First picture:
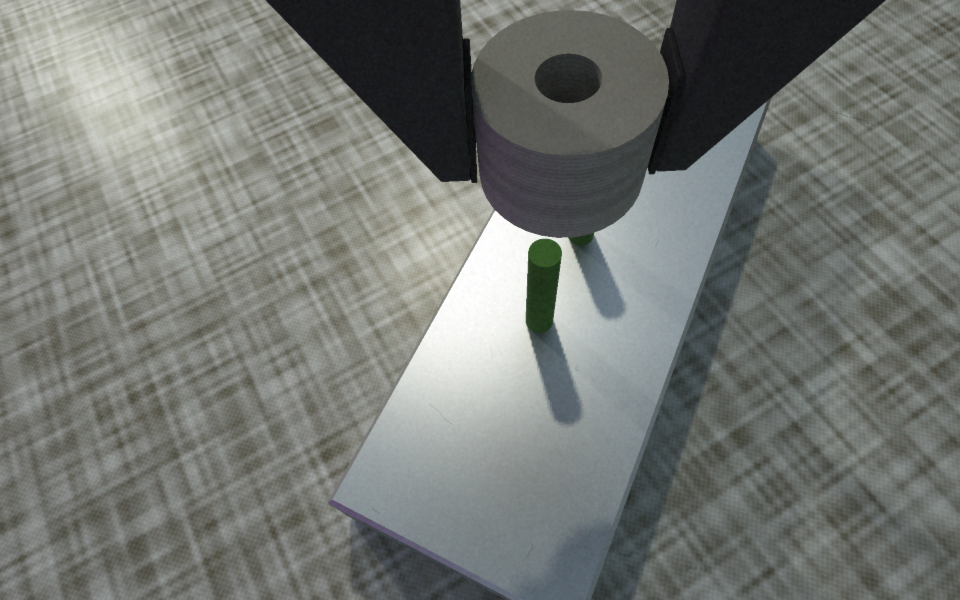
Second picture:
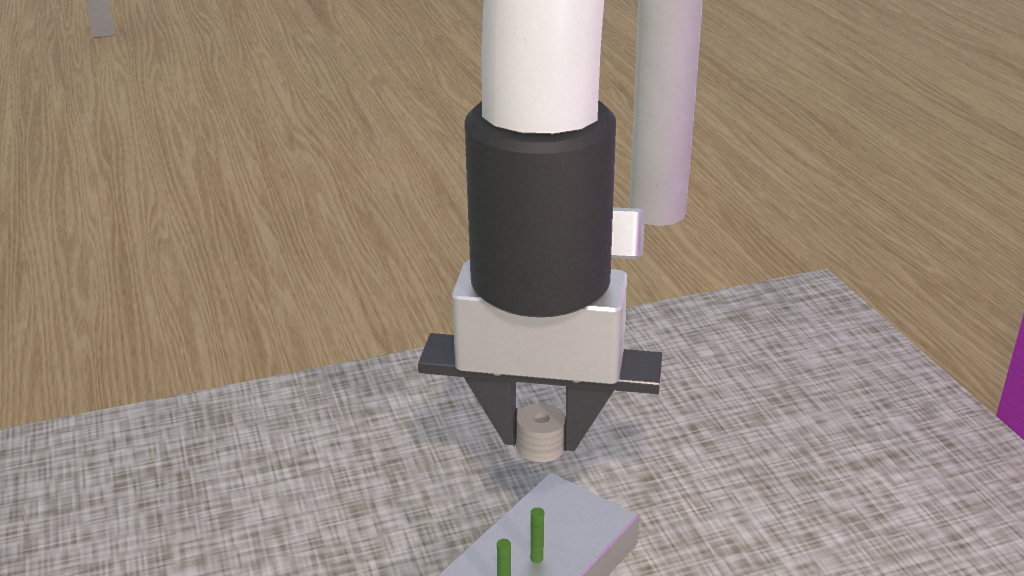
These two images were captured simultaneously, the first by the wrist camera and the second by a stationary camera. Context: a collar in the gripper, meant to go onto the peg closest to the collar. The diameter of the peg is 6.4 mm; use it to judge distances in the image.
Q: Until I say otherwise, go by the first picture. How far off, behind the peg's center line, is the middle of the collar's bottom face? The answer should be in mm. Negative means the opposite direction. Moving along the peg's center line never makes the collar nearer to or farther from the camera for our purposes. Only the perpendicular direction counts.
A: -7.2
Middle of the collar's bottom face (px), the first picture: (560, 169)
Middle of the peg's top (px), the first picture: (545, 252)
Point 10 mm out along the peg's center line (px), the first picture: (547, 222)
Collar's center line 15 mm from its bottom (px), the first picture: (567, 87)
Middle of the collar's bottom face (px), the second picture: (540, 446)
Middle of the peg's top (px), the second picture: (537, 511)
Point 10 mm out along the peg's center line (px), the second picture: (537, 495)
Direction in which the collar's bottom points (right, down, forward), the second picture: [-0.02, 0.86, 0.51]
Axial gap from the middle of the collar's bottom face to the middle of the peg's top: 33.0 mm
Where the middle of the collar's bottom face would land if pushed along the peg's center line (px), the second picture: (539, 501)
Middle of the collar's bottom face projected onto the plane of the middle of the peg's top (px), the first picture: (548, 286)
